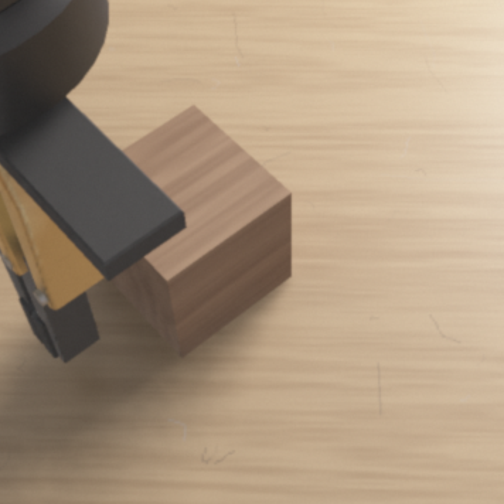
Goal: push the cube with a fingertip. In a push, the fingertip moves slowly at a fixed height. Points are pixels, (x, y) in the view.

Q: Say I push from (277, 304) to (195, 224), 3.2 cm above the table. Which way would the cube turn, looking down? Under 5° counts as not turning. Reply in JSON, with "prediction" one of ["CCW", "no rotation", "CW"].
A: {"prediction": "no rotation"}
